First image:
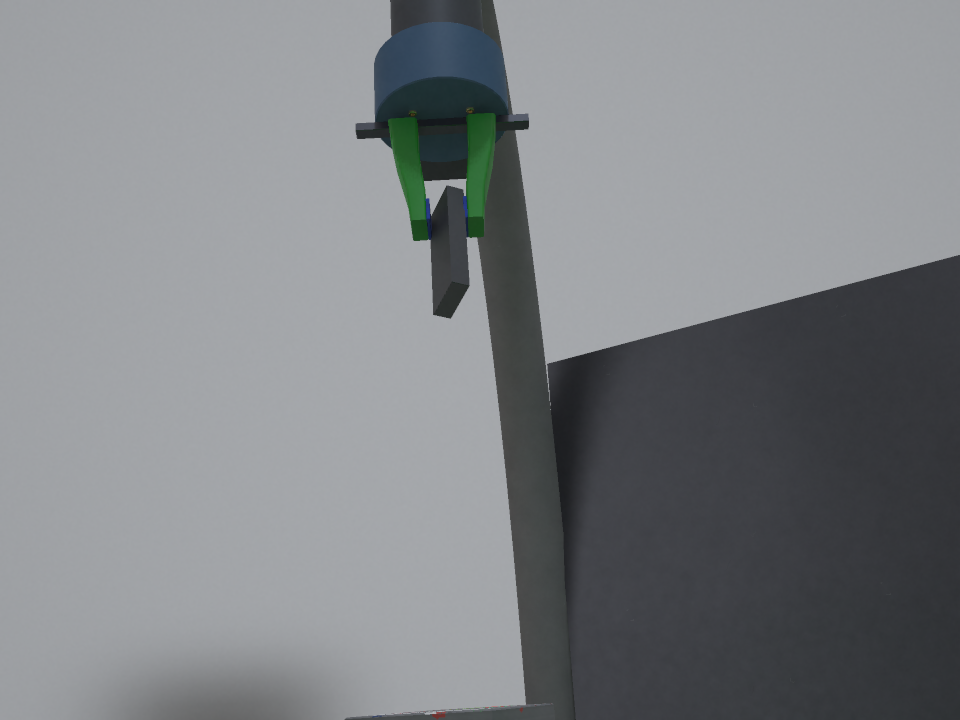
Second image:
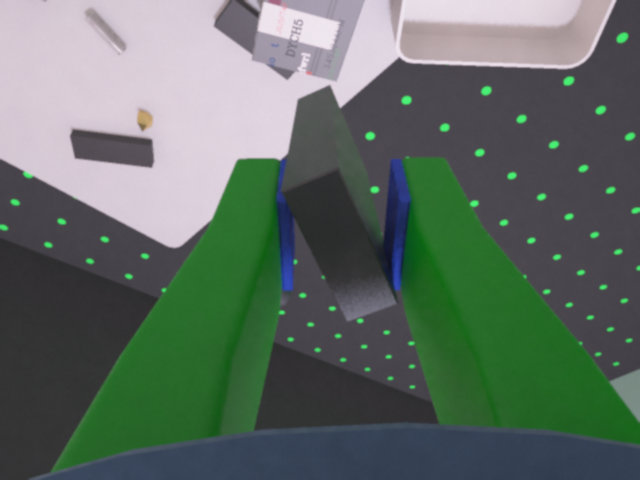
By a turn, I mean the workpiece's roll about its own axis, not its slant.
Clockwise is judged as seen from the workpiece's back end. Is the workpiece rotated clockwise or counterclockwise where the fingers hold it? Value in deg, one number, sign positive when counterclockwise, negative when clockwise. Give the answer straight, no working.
23
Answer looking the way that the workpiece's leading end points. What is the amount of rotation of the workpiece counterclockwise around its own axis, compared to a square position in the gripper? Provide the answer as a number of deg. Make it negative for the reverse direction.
23
